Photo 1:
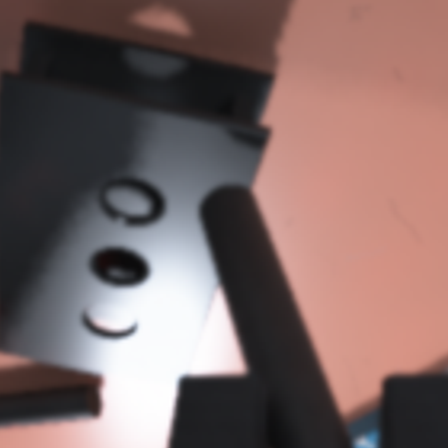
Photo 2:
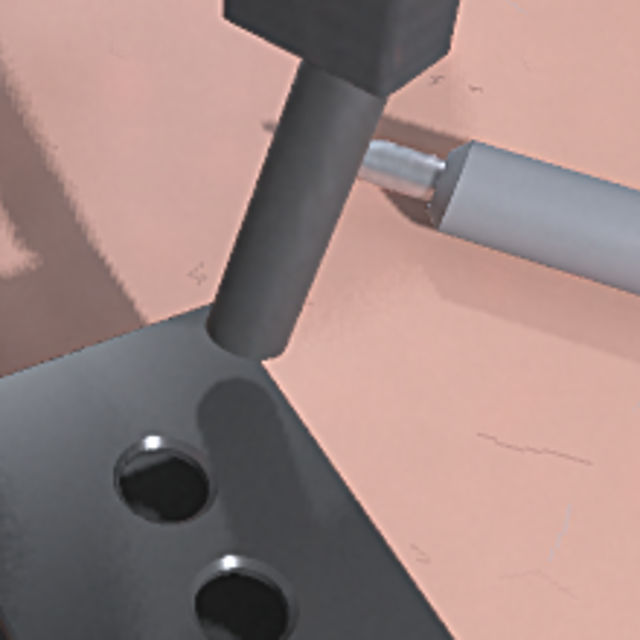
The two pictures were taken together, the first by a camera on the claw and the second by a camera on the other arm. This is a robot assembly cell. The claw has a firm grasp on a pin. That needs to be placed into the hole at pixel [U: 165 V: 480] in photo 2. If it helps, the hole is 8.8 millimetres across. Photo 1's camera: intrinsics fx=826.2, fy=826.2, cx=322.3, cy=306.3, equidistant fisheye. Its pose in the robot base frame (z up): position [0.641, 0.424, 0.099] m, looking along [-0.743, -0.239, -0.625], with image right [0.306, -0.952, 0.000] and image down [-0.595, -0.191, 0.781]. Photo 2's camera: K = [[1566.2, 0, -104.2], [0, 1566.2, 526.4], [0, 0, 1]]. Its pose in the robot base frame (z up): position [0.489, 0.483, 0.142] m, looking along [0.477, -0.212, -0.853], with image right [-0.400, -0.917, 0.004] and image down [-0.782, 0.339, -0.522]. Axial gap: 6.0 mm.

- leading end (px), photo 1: (227, 208)
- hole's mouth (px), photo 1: (132, 203)
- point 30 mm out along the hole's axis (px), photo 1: (97, 375)
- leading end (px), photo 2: (246, 334)
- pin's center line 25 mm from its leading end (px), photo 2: (334, 104)
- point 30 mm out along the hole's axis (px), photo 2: (221, 276)
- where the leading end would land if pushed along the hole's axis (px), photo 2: (234, 371)
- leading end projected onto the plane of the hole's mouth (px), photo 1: (231, 178)
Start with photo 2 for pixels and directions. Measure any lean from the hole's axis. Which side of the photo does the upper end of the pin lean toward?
The right.
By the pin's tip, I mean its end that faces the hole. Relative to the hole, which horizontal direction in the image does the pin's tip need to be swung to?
Right
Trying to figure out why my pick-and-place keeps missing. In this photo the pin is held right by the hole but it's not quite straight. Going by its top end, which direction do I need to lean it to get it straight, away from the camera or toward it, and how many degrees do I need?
Toward the camera, 17°
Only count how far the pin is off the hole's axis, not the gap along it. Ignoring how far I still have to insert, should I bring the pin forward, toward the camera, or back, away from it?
I should bring it forward.
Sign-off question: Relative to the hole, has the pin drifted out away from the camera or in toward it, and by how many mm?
Out away from the camera, 15 mm
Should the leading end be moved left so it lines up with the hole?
yes
